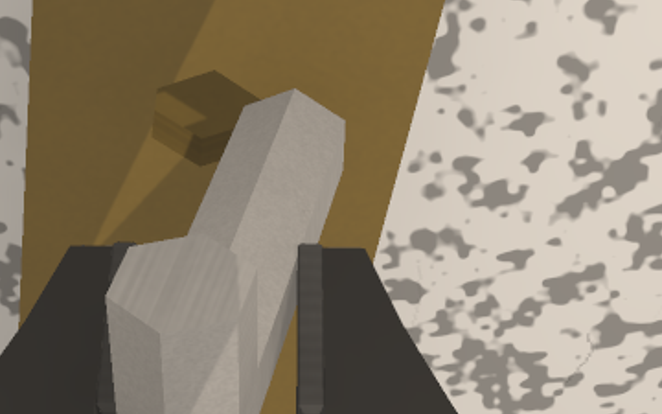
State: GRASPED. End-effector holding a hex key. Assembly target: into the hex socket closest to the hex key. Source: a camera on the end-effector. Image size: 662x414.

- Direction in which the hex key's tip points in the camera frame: [0.23, -0.67, 0.70]
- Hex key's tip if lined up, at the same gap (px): [205, 152]
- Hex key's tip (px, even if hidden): [295, 134]
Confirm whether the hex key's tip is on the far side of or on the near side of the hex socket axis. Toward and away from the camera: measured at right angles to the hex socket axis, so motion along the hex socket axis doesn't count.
Near side
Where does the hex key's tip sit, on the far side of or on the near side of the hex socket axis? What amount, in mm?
2.1 mm to the near side
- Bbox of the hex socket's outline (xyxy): [152, 72, 263, 164]
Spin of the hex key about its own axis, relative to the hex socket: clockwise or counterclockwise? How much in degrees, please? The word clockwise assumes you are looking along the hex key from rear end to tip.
9° counterclockwise
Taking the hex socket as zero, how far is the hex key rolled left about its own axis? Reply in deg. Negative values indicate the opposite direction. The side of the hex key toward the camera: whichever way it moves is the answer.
9
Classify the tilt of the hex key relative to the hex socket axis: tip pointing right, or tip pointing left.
Right
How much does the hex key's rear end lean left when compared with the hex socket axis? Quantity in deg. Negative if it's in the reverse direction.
13
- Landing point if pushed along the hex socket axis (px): [295, 101]
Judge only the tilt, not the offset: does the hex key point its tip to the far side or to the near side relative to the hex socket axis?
Far side
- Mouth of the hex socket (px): [207, 119]
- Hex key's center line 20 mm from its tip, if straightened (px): [298, 308]
